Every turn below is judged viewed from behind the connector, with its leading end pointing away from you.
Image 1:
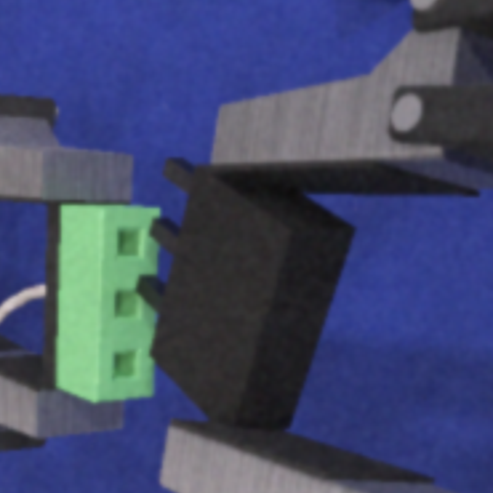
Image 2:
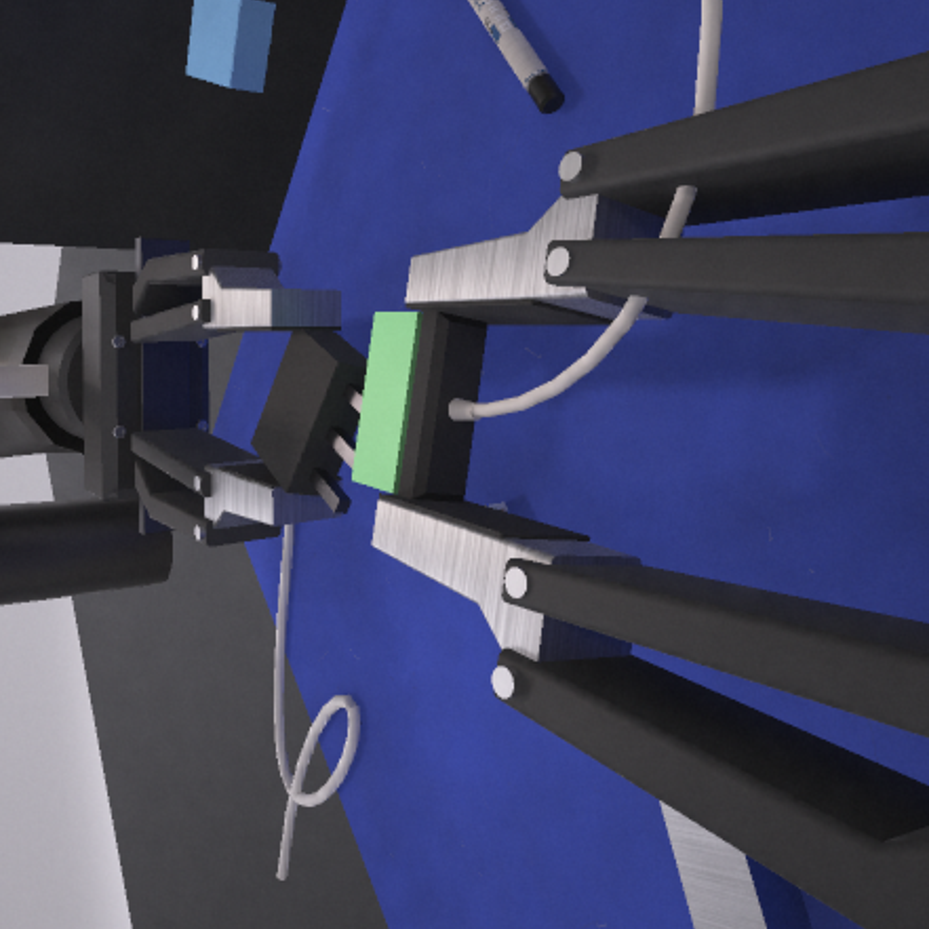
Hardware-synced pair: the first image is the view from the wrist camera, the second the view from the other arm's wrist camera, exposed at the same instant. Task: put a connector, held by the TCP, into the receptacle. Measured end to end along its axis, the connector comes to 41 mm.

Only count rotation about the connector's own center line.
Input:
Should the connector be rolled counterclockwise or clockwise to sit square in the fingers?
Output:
Clockwise
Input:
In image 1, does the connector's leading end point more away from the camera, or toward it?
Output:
Away
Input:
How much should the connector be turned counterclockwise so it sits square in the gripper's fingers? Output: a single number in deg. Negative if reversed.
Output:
-12
